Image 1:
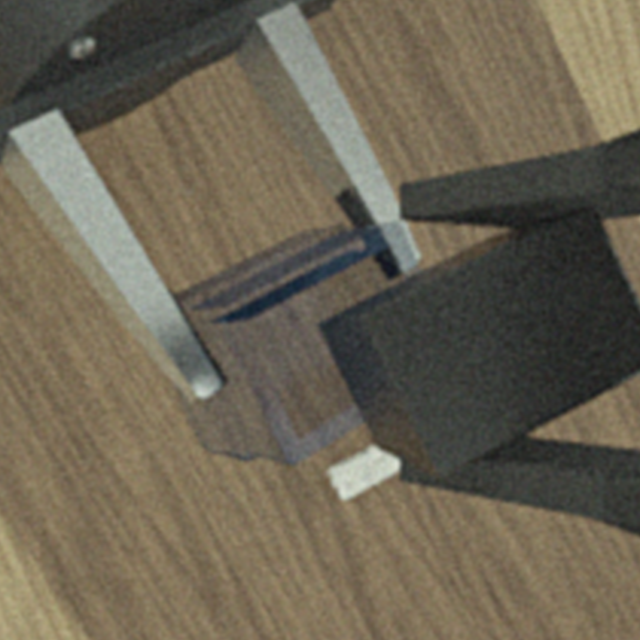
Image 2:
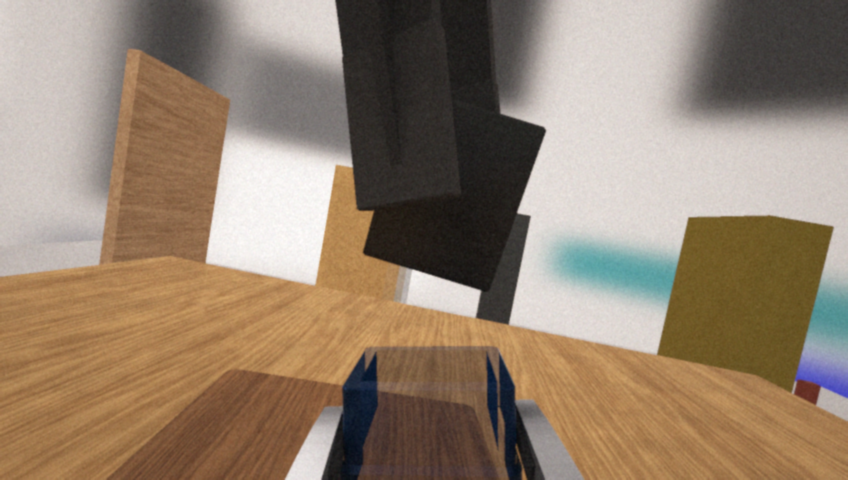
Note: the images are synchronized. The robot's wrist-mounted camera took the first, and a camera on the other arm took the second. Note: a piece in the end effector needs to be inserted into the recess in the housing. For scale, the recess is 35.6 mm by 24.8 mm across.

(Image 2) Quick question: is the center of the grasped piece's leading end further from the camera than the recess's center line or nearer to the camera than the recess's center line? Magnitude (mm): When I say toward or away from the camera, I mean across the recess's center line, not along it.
further, 0.1 mm

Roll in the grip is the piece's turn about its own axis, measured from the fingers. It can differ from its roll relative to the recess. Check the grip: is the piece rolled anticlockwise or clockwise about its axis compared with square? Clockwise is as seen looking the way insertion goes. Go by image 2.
anticlockwise

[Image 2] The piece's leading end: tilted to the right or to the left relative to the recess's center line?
left

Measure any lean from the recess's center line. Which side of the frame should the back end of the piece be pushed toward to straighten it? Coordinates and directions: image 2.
Left

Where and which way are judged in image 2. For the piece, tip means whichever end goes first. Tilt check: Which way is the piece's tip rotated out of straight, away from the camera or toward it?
The tip is rotated 11° away from the camera.

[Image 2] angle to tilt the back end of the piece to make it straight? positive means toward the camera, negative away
-11°
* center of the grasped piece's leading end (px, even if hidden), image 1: (435, 341)
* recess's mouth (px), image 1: (346, 340)
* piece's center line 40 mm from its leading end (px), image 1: (511, 338)
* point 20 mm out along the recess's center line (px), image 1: (403, 340)
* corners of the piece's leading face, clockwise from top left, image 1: (320, 325), (490, 240), (546, 356), (378, 443)
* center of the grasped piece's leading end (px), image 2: (427, 262)
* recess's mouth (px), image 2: (429, 364)
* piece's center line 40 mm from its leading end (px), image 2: (471, 123)
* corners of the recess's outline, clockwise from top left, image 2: (376, 350), (486, 349), (497, 381), (359, 381)
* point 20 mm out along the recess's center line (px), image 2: (428, 295)
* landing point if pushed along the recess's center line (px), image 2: (429, 363)
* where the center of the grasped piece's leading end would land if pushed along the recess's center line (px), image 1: (346, 340)
